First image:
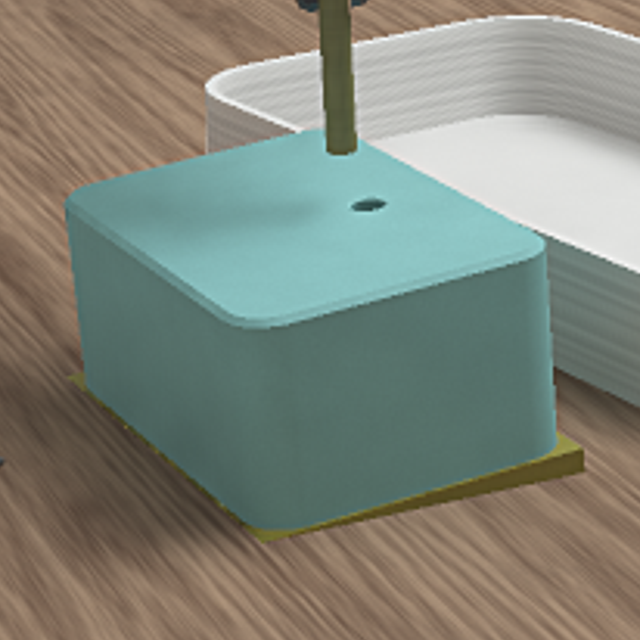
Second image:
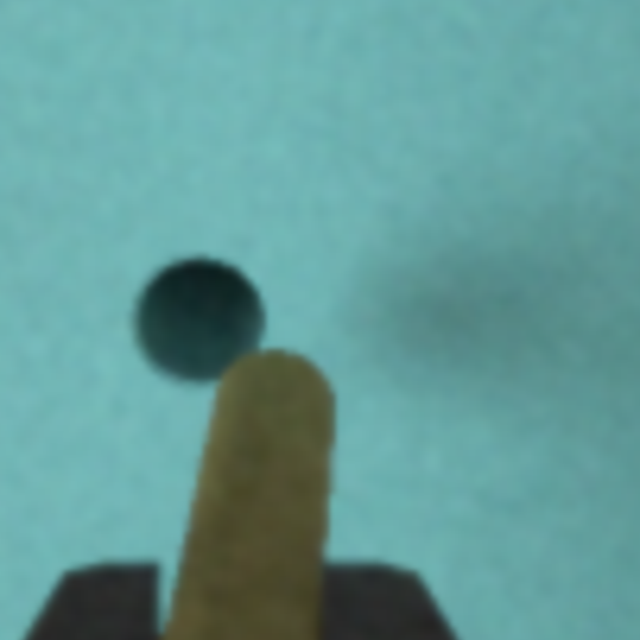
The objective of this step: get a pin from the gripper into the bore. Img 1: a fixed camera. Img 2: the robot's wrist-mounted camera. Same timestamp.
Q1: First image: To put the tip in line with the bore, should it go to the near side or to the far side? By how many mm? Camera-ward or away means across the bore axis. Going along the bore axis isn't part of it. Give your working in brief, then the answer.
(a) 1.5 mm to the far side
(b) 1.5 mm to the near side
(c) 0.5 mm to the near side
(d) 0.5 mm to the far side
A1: The first image: tip at (341, 150), bore at (367, 204)
The second image: tip at (274, 408), bore at (201, 322)
Let g be the gap along the axis, d the offset away from the first image's camera, and s the offset to the right in the first image
s ≈ -4.2 mm
In the first image it looks 11.6 mm out along the axis: 0.94 g + 0.35 d = 11.6
In the second image it looks 3.9 mm out along the axis: 0.25 g + 0.96 d + 0.12 s = 3.9
Solving: g = 11.8 mm, d = 1.5 mm
Answer: b
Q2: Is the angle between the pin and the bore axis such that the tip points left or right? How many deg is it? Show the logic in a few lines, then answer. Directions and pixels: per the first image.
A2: Tip at (341, 150)
30 mm back along its center line: (334, 10)
If it were straight, that would be at (329, 10)
The difference has a component of 4.4 px right
At about 4.98 px/mm, that's 4.4 / 4.98 = 0.9 mm
Its rear end leans asin(0.9 / 30) = 2° that way, so its tip points left
Answer: left, 2°
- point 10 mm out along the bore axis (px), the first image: (363, 159)
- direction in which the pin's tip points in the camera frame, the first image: [0.09, 0.93, 0.36]
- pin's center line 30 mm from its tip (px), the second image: (246, 608)
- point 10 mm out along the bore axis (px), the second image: (194, 370)
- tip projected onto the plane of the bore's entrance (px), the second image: (277, 349)
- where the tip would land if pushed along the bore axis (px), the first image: (346, 203)
